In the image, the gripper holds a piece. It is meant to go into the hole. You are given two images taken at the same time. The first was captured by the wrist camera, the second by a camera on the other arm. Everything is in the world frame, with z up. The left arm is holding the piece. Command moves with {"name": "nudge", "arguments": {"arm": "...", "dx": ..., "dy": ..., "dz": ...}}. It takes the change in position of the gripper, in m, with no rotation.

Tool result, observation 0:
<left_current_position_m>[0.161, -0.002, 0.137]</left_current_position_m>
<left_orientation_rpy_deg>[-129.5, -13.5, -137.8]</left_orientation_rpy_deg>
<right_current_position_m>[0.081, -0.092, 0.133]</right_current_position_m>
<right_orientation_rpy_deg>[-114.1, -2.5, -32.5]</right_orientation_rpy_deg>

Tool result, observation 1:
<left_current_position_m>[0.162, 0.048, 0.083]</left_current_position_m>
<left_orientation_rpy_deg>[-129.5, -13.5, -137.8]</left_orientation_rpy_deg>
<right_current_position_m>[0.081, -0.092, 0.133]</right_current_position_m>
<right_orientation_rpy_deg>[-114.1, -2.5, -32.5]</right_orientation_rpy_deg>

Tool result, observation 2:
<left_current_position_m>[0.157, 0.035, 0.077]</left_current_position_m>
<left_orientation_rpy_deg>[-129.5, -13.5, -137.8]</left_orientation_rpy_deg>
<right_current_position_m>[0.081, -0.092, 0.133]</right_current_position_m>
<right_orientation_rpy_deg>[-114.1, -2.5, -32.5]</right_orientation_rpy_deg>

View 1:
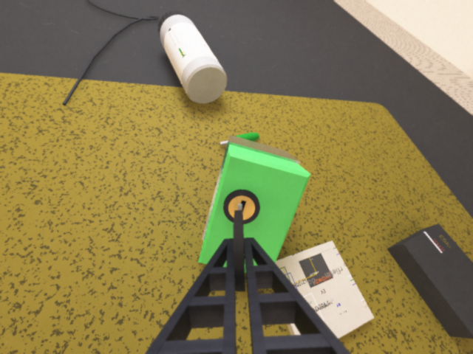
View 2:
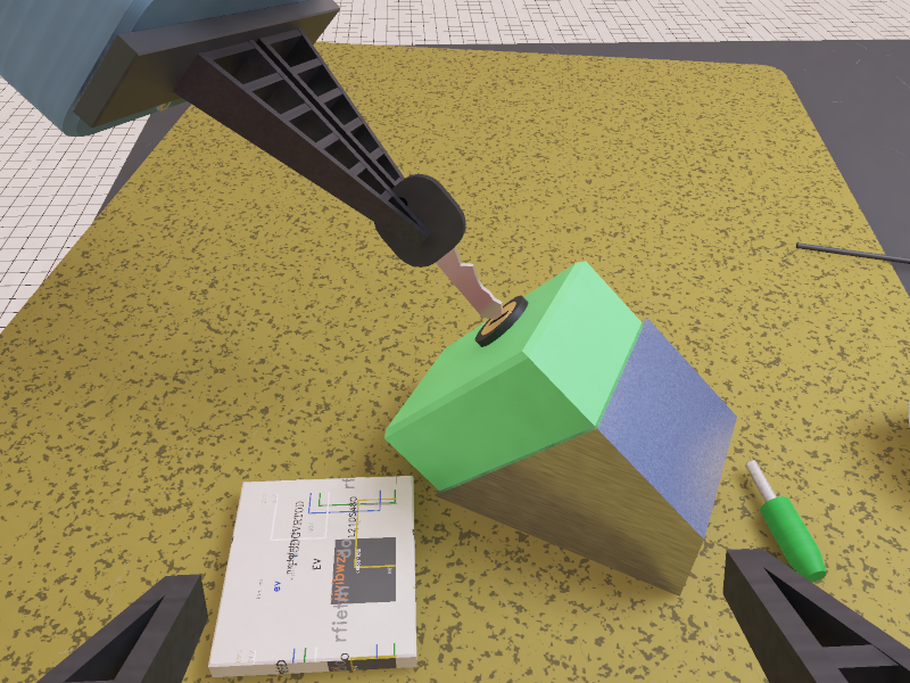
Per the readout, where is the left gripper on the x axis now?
0.157

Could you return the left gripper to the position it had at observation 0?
{"name": "nudge", "arguments": {"arm": "left", "dx": 0.004, "dy": -0.037, "dz": 0.060}}
